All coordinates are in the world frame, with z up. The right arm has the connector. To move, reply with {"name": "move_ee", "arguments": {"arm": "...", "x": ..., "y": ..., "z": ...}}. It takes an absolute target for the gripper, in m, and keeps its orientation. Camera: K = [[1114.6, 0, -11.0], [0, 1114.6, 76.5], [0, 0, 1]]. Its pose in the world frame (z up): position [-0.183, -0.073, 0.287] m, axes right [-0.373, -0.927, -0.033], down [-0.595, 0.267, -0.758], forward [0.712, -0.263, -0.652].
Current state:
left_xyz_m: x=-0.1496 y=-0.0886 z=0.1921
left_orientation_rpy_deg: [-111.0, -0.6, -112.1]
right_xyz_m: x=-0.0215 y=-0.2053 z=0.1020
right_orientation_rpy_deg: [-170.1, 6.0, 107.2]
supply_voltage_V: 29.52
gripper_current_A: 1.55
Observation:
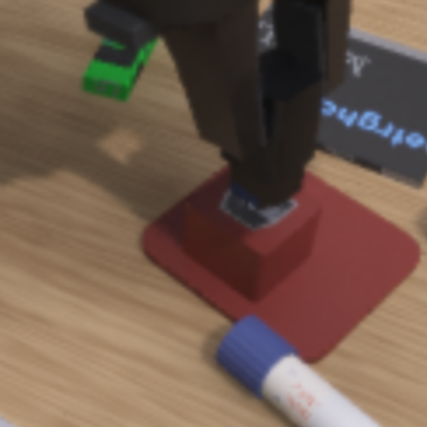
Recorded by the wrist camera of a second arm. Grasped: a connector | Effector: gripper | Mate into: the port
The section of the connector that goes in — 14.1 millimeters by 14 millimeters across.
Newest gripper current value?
1.55 A
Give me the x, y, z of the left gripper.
x=-0.1496 y=-0.0886 z=0.1921
